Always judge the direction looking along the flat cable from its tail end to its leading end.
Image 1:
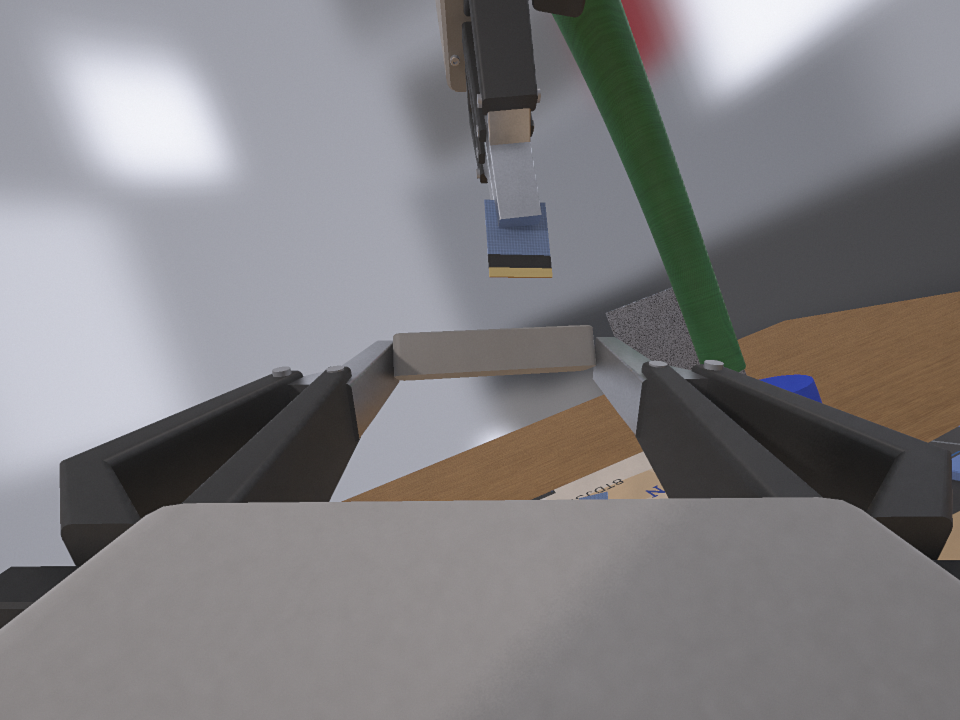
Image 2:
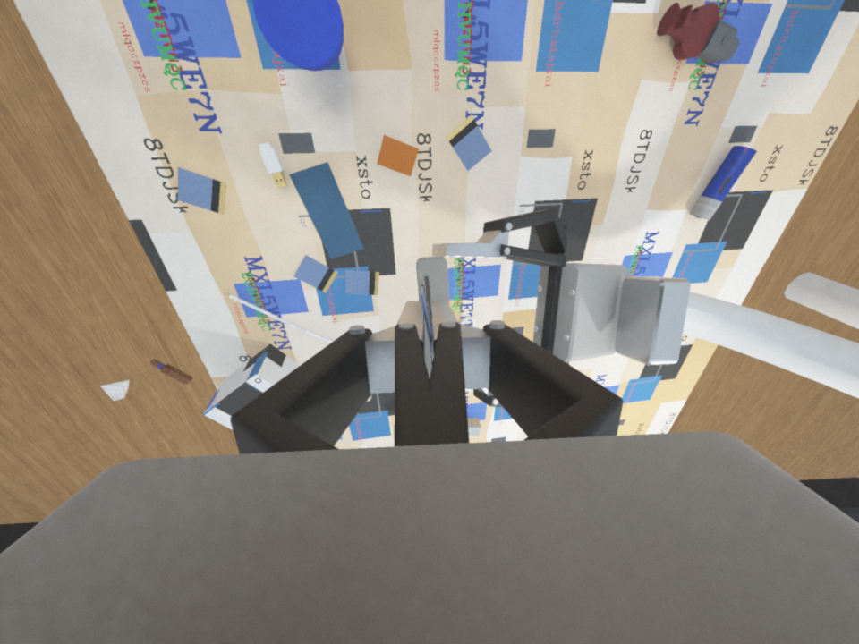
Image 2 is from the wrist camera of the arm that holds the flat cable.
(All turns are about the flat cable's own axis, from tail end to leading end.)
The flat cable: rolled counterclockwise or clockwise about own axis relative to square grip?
Counterclockwise
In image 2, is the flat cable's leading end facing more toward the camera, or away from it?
Away
